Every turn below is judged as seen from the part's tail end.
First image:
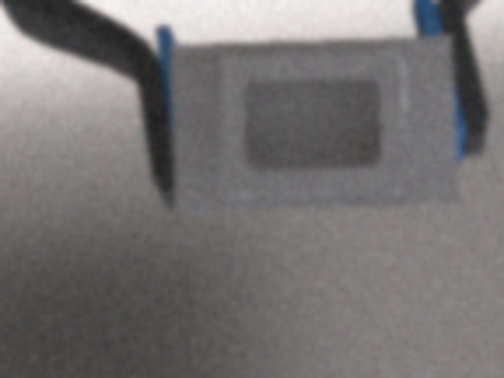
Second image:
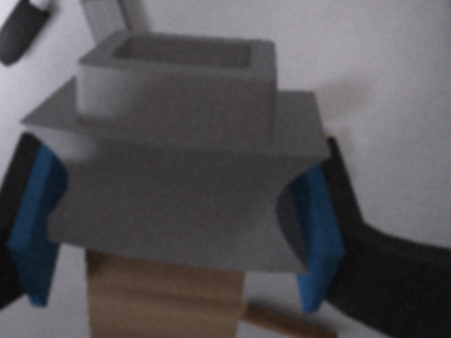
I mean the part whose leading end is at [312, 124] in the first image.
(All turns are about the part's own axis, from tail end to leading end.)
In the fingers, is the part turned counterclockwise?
Yes
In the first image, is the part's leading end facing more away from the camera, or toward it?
Toward
